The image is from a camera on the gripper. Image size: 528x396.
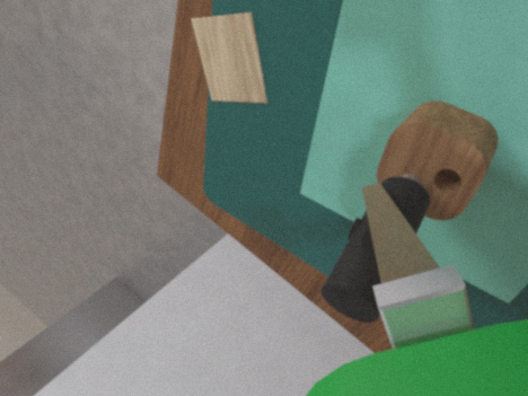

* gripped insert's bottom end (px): [411, 182]
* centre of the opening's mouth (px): [447, 180]
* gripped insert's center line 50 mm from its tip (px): [364, 273]
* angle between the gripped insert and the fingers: 36.8 degrees
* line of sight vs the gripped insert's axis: 46.5 degrees
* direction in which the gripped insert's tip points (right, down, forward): [0.48, -0.73, 0.49]
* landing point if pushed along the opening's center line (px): [412, 180]
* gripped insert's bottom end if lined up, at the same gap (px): [446, 182]
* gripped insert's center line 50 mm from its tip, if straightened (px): [363, 247]
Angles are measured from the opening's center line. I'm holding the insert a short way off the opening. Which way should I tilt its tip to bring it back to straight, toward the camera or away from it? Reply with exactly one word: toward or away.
away
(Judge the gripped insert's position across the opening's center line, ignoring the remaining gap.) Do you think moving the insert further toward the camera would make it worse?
No
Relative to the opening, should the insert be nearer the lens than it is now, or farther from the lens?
Nearer
